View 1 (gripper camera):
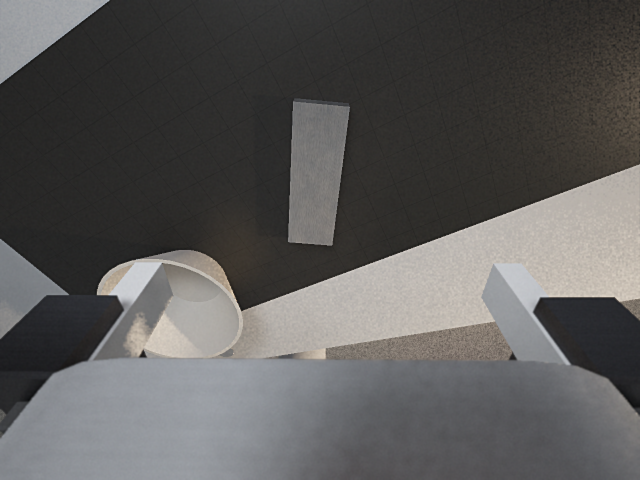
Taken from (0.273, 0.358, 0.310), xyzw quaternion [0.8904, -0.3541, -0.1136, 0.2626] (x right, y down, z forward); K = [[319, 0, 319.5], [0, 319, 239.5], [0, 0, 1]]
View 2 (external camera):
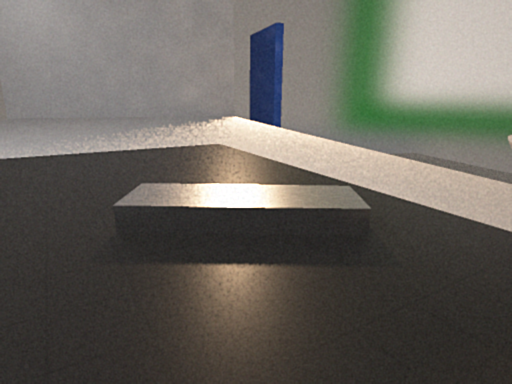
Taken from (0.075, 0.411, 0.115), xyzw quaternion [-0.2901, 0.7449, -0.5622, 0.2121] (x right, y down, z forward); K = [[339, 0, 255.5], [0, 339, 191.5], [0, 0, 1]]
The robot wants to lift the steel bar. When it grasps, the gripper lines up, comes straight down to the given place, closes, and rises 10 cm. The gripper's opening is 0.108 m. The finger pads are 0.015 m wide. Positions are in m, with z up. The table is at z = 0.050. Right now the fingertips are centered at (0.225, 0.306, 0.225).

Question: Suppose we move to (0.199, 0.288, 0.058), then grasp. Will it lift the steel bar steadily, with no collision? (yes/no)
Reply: yes

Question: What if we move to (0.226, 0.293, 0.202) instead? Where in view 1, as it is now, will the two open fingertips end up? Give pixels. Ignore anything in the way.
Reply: (220, 257) and (479, 257)
